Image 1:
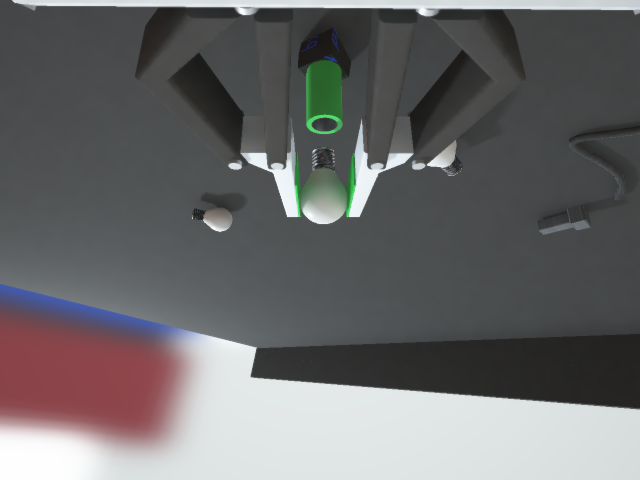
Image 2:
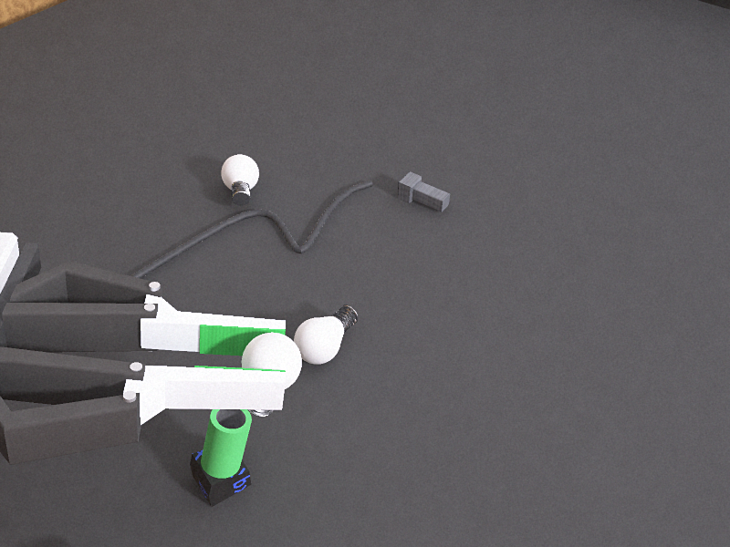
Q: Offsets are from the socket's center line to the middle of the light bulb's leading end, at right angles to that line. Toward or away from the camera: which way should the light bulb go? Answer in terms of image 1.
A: Toward the camera
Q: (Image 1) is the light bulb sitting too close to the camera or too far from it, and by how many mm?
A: too far from the camera, 11.1 mm
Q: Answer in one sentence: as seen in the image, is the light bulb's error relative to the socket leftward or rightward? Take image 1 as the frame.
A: Its error is leftward.
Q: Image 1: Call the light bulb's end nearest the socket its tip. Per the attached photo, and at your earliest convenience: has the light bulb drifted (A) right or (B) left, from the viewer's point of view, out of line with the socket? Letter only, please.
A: B
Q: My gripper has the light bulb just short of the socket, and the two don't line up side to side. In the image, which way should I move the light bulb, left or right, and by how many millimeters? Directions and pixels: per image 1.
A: Right, 0.8 mm
